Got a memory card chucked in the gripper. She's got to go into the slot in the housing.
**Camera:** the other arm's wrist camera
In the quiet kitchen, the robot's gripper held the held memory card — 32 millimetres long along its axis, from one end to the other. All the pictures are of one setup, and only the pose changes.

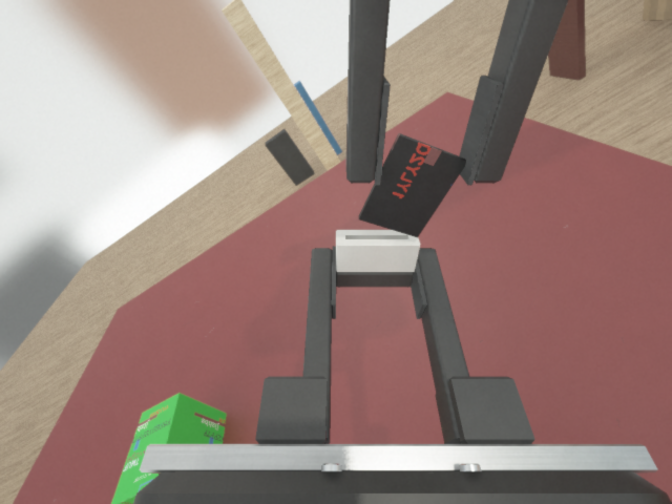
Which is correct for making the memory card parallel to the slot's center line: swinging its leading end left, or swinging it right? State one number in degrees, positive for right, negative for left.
19.5

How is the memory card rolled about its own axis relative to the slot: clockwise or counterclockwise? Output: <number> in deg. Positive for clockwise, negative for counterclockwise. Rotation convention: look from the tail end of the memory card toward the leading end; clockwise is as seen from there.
0.0

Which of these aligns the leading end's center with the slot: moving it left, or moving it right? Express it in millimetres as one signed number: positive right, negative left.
-3.8

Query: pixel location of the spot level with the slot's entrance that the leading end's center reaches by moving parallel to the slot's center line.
(386, 241)

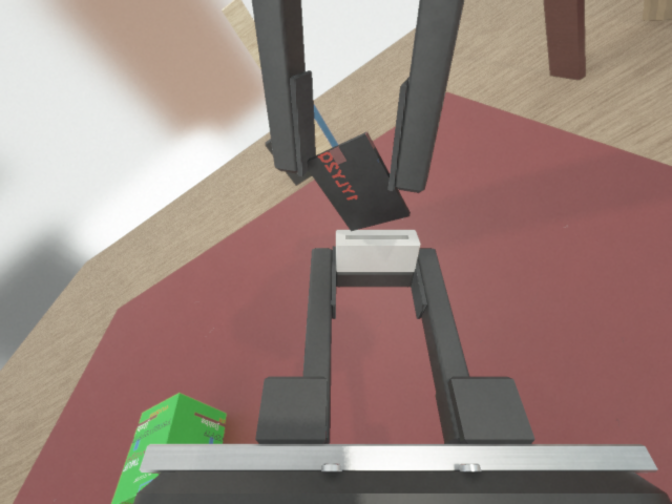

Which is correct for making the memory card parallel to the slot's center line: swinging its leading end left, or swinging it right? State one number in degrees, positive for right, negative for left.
-31.1

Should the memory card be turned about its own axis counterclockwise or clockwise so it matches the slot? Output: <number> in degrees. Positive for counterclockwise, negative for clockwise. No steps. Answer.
19.4

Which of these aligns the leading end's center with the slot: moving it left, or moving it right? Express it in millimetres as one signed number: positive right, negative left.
-0.3

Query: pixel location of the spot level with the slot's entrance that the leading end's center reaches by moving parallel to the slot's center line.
(377, 242)

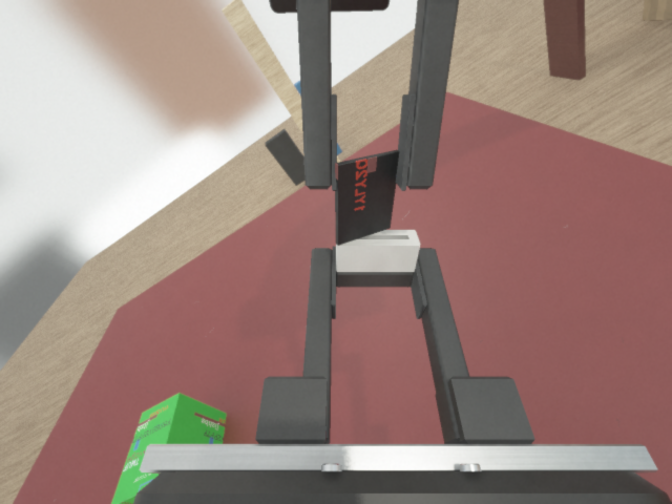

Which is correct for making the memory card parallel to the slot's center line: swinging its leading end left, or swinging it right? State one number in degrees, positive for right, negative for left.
0.0

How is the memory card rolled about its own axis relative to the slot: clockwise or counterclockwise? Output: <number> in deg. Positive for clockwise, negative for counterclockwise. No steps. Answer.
-28.0

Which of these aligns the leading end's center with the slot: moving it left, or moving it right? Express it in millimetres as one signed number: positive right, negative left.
5.3

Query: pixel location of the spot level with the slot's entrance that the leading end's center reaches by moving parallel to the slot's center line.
(363, 235)

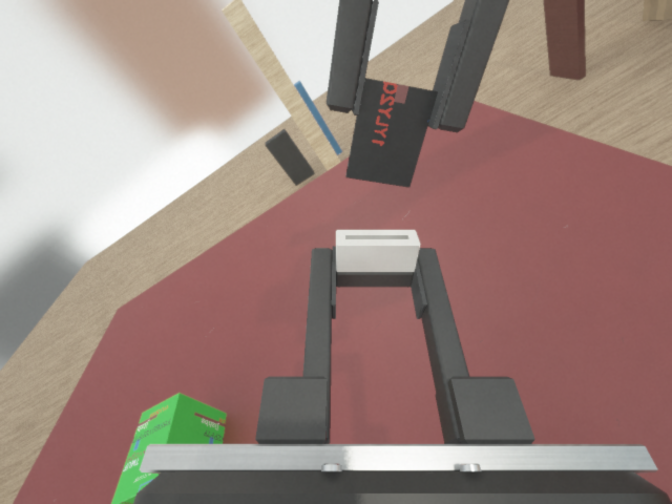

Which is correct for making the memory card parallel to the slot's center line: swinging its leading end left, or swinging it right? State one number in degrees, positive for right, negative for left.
7.8

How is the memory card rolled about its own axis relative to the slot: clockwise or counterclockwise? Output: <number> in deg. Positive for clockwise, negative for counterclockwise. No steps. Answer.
0.0

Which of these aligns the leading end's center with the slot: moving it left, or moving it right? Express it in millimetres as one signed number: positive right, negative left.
1.8

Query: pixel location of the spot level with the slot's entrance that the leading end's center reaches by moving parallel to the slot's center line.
(373, 226)

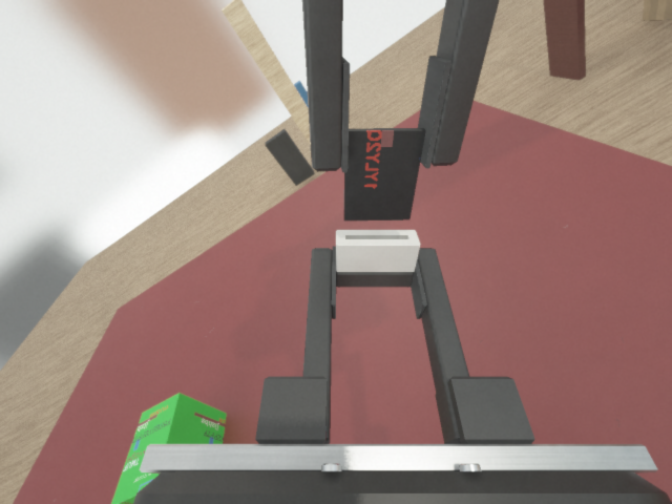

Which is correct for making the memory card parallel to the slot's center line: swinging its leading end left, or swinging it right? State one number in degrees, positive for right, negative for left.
-0.1

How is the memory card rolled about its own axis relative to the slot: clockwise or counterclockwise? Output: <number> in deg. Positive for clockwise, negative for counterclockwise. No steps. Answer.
-1.6

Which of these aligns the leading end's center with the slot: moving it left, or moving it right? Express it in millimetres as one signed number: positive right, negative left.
0.8

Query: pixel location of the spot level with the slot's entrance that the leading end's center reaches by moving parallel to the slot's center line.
(374, 240)

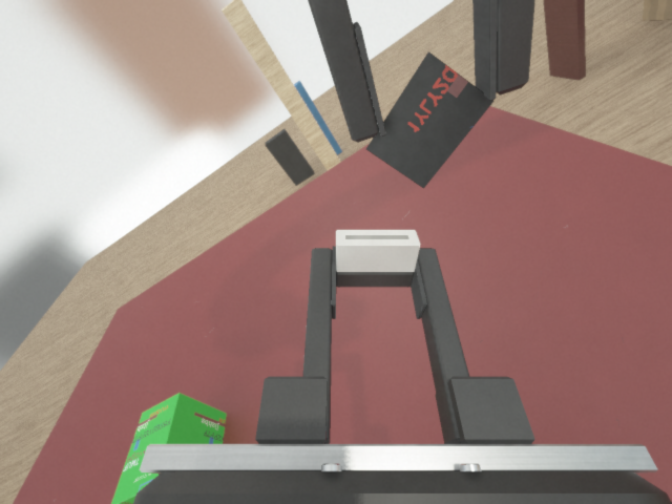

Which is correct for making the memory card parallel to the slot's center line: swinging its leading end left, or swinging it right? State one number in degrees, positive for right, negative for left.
29.3

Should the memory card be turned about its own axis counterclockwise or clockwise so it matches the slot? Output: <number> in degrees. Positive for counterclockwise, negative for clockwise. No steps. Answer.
12.4

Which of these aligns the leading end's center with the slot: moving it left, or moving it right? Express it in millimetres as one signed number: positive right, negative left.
-3.6

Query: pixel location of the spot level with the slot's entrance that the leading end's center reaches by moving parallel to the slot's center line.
(386, 232)
